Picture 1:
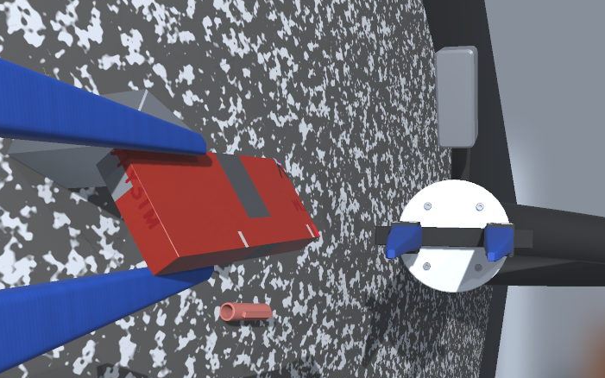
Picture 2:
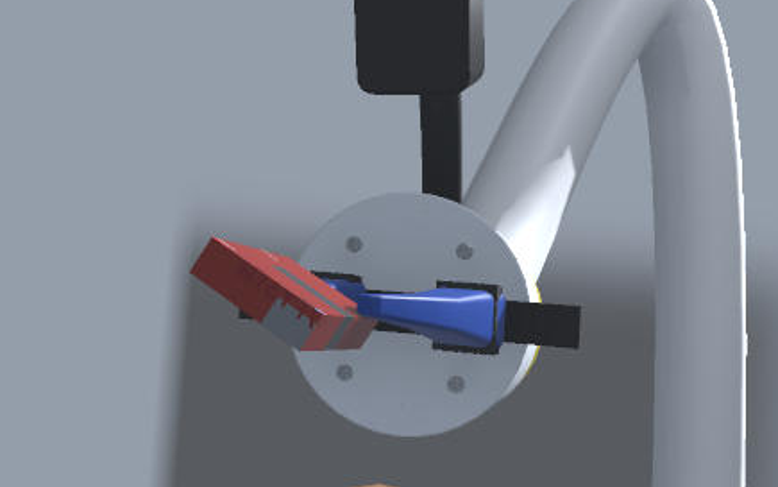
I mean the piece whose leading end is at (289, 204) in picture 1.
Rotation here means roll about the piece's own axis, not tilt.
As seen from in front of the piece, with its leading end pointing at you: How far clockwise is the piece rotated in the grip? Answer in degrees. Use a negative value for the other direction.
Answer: +29
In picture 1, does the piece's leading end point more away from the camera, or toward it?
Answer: away
